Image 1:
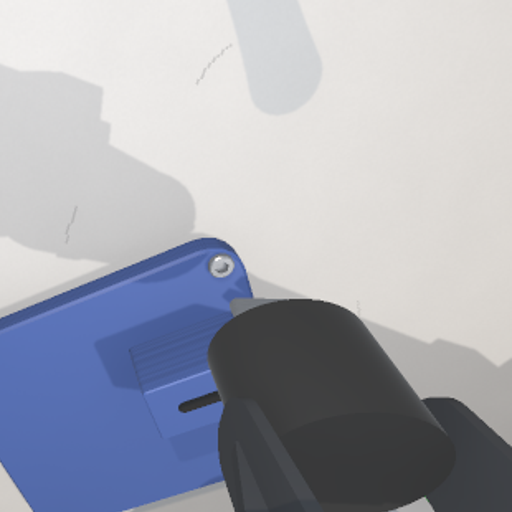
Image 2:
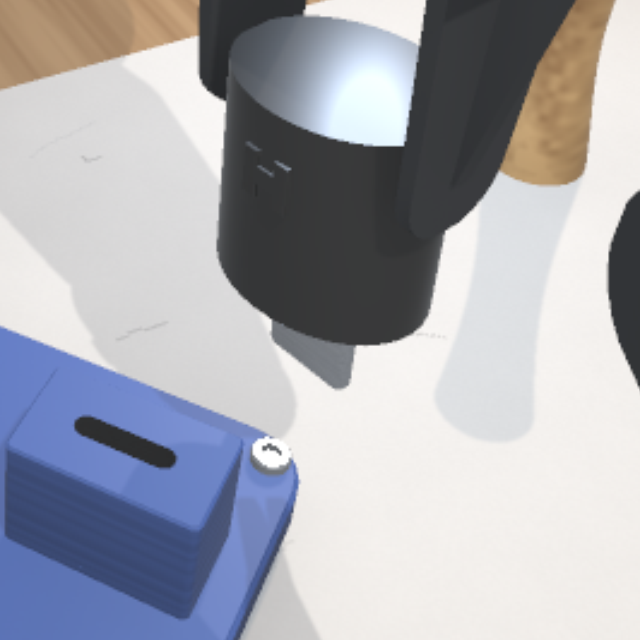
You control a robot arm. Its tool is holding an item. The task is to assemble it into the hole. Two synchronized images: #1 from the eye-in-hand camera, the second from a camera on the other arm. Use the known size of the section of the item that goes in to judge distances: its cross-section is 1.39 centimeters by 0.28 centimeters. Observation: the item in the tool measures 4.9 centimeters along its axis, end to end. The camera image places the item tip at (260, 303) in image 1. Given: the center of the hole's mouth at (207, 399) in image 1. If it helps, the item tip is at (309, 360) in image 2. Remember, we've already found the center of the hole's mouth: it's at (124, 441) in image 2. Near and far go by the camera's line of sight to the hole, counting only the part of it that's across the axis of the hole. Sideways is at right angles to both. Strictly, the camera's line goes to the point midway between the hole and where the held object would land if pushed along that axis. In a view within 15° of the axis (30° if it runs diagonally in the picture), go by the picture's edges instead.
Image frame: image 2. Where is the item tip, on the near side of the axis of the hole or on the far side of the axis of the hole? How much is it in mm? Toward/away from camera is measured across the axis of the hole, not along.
far side, 18.9 mm
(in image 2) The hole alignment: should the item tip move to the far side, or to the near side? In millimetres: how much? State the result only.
near side, 18.9 mm
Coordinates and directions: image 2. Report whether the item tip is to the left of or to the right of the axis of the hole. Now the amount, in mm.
right, 23.0 mm
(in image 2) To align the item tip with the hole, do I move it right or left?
left
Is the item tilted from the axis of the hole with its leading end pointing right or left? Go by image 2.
right
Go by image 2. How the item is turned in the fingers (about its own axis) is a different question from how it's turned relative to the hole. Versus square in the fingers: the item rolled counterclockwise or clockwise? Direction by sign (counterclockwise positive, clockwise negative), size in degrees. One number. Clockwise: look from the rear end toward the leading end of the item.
0
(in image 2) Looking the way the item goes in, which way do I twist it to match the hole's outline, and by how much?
Counterclockwise, 26°
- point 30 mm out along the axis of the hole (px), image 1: (246, 491)
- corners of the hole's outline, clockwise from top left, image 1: (176, 404), (234, 384), (238, 395), (180, 414)
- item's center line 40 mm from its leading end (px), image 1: (330, 431)
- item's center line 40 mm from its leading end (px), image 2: (337, 133)
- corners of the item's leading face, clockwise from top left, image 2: (269, 338), (282, 330), (350, 383), (337, 392)
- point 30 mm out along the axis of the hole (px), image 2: (138, 280)
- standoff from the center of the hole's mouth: 2.4 mm
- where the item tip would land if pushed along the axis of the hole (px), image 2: (306, 372)
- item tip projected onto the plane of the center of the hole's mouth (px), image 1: (256, 297)
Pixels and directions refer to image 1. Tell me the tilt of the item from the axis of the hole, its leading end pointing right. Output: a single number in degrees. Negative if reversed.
3
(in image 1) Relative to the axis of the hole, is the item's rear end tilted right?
no
